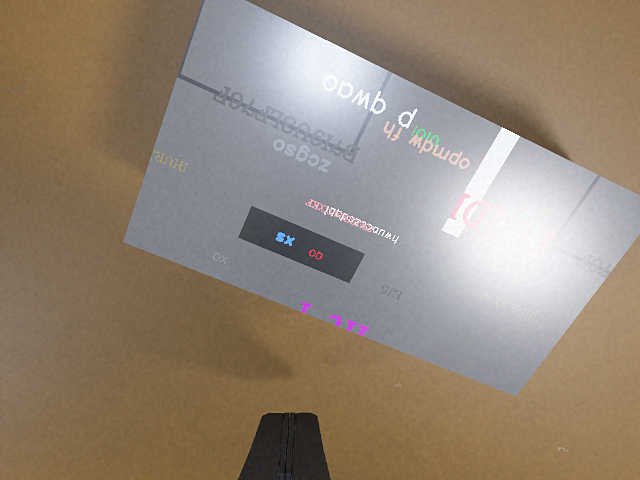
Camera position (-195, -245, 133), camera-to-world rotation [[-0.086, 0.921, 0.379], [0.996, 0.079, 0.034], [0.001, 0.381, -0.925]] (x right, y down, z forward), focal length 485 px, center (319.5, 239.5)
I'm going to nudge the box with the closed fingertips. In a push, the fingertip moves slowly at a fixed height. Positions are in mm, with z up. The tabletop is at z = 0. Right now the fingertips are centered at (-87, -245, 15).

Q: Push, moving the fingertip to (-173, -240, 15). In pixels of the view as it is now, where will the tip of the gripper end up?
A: (330, 139)

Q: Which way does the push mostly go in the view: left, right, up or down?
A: up

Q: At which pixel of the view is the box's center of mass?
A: (378, 197)

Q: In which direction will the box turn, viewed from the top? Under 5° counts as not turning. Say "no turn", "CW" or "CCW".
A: CW
